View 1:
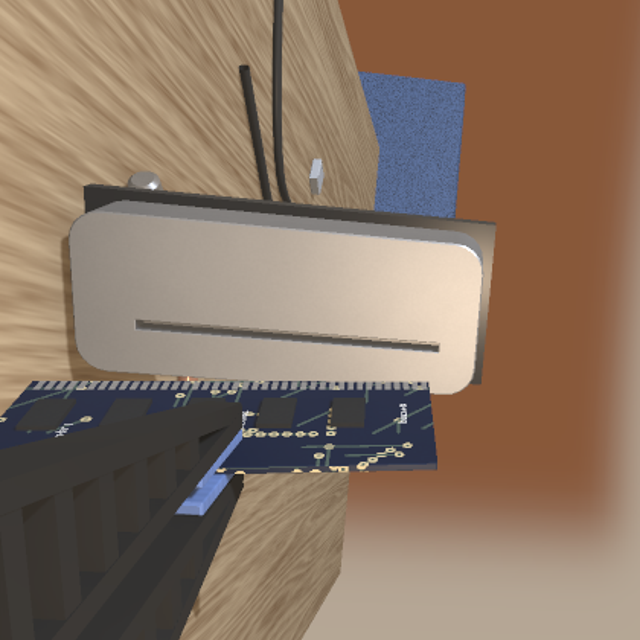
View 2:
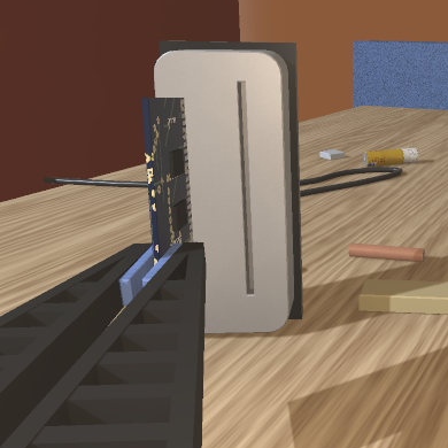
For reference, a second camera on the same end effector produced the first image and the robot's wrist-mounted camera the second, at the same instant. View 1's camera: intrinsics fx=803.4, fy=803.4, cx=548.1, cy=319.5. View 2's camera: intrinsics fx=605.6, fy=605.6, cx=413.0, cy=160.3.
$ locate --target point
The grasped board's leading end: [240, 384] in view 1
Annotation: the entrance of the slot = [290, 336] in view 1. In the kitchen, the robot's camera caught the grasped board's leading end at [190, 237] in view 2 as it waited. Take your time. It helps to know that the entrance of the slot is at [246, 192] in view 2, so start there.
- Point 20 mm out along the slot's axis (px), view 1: [273, 362]

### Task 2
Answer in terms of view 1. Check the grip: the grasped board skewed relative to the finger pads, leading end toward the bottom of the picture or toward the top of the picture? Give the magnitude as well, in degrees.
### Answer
6° up

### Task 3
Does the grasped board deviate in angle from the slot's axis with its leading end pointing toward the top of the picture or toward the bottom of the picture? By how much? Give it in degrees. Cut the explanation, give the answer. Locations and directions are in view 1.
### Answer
4° up

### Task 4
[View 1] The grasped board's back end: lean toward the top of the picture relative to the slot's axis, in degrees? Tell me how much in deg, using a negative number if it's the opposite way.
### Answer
-4
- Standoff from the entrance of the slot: 4.98 cm
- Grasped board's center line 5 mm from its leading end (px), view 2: [186, 240]
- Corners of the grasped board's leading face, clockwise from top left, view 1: [43, 380], [420, 381], [420, 387], [44, 387]

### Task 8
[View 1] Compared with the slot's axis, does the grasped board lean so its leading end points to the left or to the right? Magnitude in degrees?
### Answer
6° left

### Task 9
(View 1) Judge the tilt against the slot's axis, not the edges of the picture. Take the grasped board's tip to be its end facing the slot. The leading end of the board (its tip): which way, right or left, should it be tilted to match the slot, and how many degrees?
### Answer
Right, 6°
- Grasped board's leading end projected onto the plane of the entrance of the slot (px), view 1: [290, 315]
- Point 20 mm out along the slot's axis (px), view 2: [234, 207]
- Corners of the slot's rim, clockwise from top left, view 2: [237, 84], [245, 84], [253, 293], [246, 293]
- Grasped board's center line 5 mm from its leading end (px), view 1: [236, 394]

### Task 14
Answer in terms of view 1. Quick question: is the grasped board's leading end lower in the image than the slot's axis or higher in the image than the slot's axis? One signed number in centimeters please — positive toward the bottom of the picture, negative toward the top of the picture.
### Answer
-0.62

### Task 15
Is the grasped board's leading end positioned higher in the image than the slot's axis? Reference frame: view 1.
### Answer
Yes
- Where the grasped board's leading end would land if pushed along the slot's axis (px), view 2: [229, 192]

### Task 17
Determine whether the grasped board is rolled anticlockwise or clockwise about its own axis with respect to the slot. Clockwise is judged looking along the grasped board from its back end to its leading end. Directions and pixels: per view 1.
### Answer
Anticlockwise

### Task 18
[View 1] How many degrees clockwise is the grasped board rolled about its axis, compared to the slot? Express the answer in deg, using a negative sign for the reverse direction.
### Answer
-2

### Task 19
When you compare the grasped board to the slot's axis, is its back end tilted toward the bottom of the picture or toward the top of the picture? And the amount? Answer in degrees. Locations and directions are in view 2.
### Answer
6° up

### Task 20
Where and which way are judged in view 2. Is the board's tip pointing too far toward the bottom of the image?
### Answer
Yes
